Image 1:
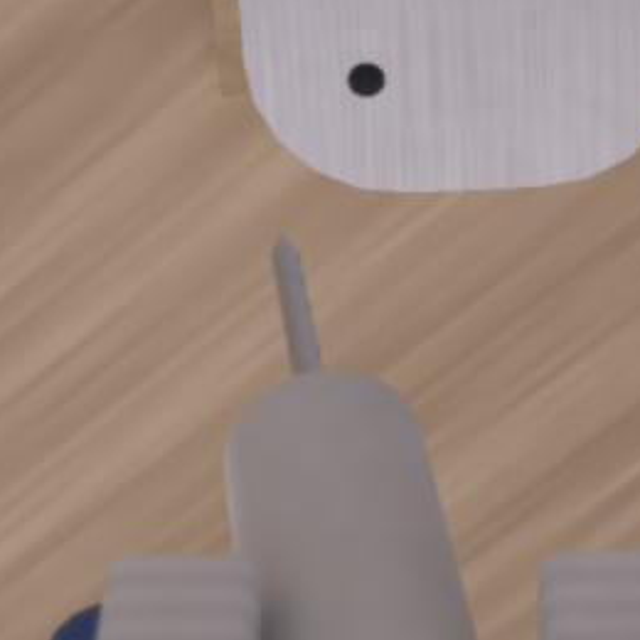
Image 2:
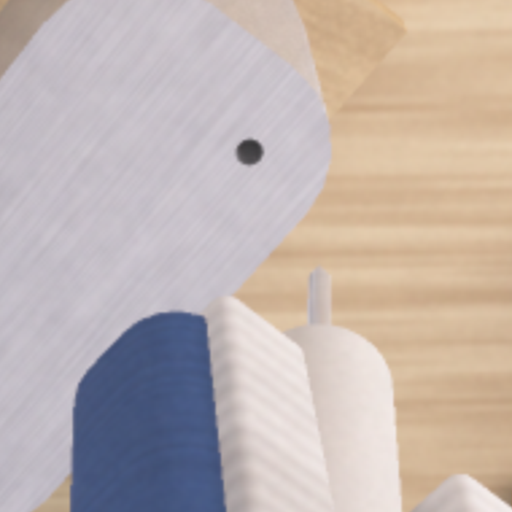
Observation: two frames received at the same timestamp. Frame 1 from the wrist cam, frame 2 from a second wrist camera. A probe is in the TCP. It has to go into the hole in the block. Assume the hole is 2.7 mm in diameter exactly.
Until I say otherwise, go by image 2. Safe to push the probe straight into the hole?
Not yet. Tilt the probe's tail end 4.8° right and 6.2° to the far side, pivoting on its tip. Move the probe 4.3 mm left and 3.2 mm to the near side. Then push it straight in.
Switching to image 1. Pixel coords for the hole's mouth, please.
(366, 79)
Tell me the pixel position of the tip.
(280, 235)
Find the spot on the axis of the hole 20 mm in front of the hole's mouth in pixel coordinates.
(364, 222)
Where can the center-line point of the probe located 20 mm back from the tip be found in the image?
(316, 416)
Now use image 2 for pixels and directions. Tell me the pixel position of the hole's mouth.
(249, 152)
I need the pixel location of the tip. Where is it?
(319, 267)
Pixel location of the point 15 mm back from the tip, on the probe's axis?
(318, 340)
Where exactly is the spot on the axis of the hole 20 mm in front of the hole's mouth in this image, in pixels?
(263, 248)
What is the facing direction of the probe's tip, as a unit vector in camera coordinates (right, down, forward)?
[0.10, -0.45, 0.89]
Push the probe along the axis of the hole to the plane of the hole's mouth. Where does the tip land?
(300, 174)
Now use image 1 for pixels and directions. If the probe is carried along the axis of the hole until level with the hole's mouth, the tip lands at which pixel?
(291, 99)
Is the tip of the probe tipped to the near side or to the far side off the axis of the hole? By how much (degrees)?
0.4° to the far side
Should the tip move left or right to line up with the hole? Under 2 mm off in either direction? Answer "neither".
Right
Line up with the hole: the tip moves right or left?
Right
